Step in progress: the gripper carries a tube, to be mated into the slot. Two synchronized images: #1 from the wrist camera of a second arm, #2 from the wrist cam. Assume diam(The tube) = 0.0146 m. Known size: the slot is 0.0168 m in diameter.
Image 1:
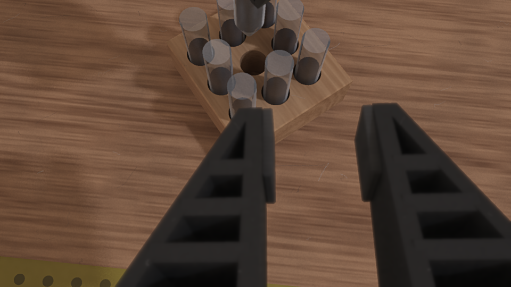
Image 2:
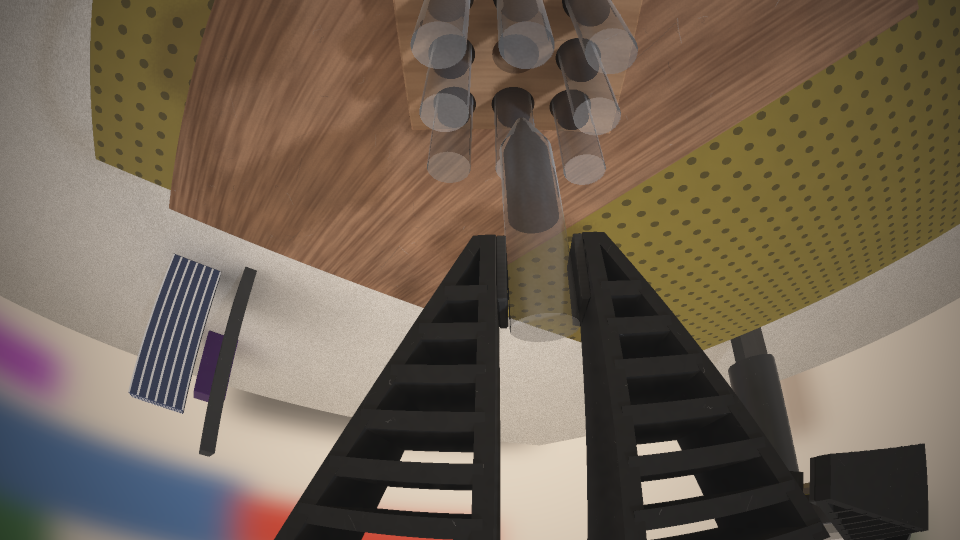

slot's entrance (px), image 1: (253, 62)
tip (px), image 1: (248, 33)
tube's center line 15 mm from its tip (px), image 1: (249, 17)
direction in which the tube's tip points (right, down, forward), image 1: [-0.03, 0.27, 0.96]
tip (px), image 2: (521, 122)
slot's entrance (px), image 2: (515, 54)
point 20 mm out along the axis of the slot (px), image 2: (518, 83)
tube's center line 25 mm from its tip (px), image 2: (529, 181)
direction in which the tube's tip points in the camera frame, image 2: [-0.01, -0.85, 0.53]
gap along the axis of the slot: 36.5 mm
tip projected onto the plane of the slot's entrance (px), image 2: (515, 62)
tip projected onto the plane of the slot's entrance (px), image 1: (249, 65)
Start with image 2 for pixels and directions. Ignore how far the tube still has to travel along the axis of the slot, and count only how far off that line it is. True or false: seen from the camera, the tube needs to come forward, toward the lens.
True
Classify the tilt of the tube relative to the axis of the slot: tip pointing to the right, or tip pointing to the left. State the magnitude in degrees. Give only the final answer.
left, 1°
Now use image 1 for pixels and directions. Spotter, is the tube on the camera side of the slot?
Yes
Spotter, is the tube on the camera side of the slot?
Yes
